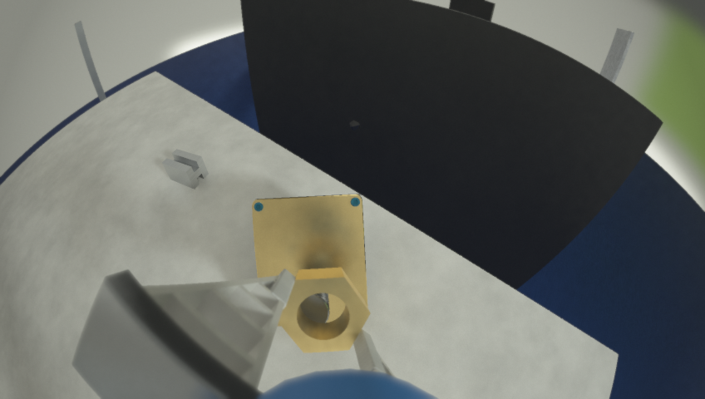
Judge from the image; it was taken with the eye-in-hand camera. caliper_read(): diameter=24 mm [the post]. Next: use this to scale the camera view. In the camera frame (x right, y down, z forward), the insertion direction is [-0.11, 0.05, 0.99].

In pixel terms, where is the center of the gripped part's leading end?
[322, 302]

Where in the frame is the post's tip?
[308, 313]

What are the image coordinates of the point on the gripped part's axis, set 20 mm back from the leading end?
[323, 317]

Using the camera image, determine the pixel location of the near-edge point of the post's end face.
[309, 295]

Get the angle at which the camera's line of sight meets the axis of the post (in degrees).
23 degrees

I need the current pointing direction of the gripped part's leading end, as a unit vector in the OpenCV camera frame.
[-0.11, 0.05, 0.99]

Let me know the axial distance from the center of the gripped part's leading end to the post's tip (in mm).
5.9 mm

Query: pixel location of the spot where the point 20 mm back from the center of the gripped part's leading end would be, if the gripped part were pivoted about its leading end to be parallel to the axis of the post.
[323, 317]

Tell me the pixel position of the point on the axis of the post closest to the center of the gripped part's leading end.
[308, 317]

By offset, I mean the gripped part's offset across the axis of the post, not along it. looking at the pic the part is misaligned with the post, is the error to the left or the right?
to the right

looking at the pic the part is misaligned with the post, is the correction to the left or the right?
to the left

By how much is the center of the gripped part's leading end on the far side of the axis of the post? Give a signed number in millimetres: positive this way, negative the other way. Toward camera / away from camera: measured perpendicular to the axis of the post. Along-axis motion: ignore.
-9.3

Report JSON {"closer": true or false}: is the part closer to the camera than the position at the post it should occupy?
{"closer": true}

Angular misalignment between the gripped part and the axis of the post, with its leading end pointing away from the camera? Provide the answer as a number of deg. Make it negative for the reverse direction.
0
